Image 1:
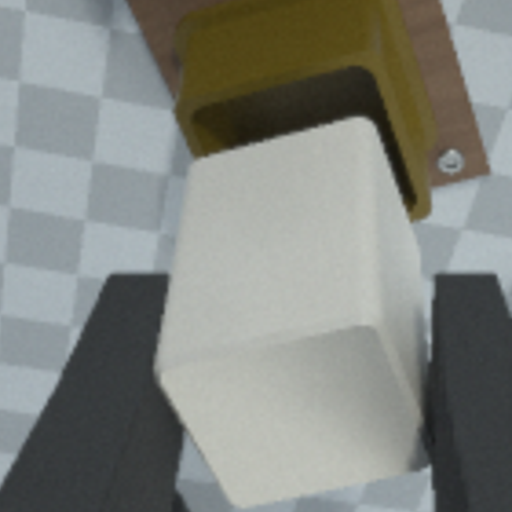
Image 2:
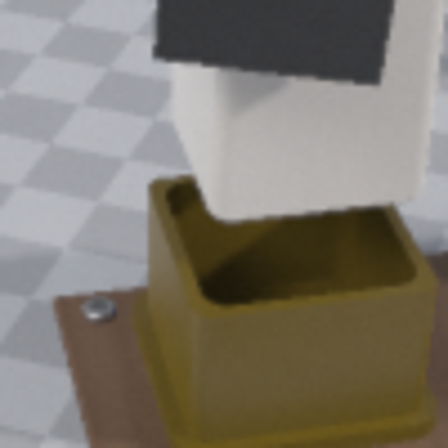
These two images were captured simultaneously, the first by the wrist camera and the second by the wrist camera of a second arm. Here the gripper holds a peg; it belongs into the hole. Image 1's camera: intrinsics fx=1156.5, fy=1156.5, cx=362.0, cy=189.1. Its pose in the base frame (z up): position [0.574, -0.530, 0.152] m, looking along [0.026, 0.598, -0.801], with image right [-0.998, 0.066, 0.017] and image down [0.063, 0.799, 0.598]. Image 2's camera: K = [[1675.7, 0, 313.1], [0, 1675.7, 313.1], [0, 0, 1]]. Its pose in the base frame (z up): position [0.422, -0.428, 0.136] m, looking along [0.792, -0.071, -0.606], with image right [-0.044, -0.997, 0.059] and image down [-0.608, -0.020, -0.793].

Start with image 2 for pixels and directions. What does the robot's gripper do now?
It's lined up and straight, so push it straight in.
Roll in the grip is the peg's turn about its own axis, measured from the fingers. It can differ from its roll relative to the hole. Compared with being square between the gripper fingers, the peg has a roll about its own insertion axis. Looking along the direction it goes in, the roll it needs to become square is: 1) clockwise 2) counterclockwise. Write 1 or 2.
1
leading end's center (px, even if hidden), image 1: [307, 209]
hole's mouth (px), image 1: [306, 162]
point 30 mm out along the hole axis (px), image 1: [301, 312]
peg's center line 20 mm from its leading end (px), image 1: [303, 315]
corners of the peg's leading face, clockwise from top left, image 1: [192, 162], [365, 116], [415, 253], [254, 292]
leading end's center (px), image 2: [293, 157]
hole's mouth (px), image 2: [288, 232]
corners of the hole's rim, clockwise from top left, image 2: [160, 184], [359, 164], [424, 282], [206, 309]
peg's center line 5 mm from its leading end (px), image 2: [296, 119]
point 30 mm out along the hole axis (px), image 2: [302, 3]
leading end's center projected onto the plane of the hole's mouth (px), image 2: [289, 233]
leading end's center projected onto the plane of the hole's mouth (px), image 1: [308, 161]
